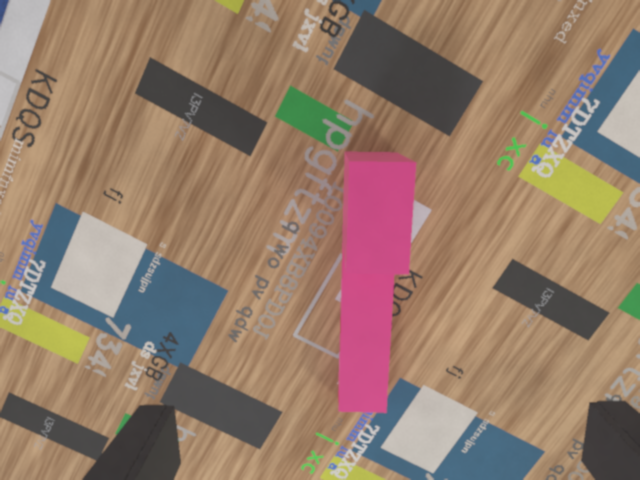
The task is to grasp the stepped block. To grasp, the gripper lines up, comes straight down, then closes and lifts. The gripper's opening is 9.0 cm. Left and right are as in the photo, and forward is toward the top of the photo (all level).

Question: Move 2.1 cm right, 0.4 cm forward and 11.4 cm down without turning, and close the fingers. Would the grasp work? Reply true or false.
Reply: true
